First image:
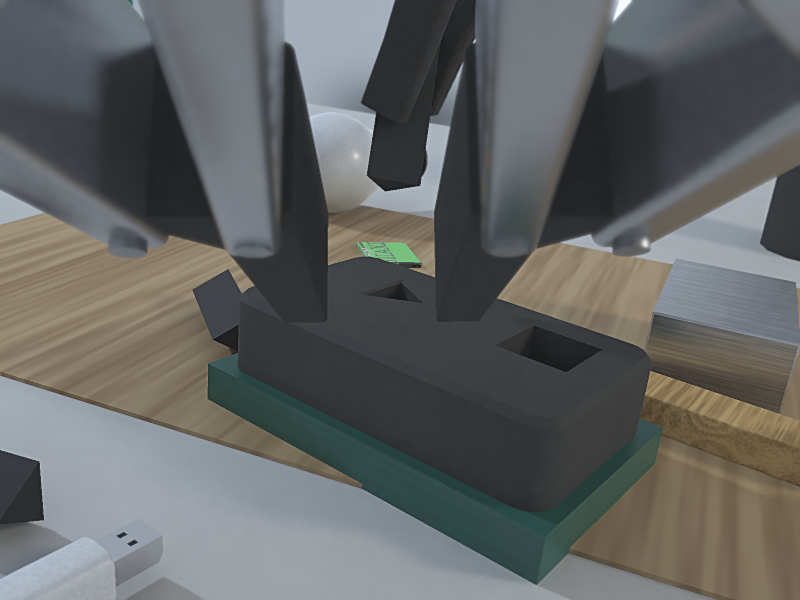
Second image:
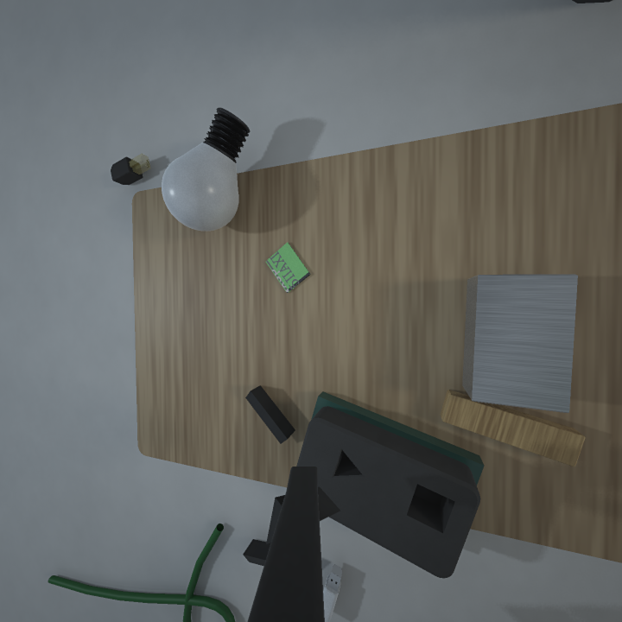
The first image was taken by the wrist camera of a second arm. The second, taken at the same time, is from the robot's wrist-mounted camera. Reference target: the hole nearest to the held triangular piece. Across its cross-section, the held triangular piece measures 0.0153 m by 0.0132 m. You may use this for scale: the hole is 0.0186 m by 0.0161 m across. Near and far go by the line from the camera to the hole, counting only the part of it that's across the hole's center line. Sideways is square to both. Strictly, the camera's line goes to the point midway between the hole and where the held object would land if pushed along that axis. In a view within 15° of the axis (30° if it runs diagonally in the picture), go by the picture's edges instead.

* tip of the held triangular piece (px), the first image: (390, 184)
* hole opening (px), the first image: (396, 292)
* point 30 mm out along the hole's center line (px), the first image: (405, 192)
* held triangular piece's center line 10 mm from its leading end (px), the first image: (395, 150)
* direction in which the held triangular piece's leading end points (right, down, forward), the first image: [-0.14, 0.98, -0.12]
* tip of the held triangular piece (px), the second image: (324, 505)
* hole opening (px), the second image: (345, 467)
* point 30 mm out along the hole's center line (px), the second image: (333, 500)
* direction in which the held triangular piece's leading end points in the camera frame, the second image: [0.39, 0.43, 0.81]
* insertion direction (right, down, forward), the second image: [0.32, -0.03, 0.95]
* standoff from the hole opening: 0.0321 m
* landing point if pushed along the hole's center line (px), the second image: (339, 470)
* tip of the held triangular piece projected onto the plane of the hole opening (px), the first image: (381, 291)

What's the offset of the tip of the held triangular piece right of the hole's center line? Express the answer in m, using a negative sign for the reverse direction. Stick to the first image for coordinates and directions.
-0.0045

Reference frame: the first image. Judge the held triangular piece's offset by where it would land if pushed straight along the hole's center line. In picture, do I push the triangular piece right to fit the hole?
Yes

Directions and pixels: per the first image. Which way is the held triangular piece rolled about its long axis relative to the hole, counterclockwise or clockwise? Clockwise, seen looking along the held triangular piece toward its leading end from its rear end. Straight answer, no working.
counterclockwise

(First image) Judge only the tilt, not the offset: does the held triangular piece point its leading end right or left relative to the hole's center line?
left

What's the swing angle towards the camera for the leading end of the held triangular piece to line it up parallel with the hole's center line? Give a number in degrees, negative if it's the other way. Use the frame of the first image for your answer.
-28

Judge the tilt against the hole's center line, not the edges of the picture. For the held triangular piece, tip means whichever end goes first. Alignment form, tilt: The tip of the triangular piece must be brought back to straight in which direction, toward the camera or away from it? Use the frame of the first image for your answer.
The tip must be brought back 28° away from the camera.

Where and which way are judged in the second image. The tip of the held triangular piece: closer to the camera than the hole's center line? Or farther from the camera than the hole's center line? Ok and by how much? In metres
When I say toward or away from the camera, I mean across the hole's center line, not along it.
0.0036 m farther

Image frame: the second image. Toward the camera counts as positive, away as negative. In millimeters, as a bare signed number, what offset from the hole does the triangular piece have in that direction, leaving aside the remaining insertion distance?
-3.6
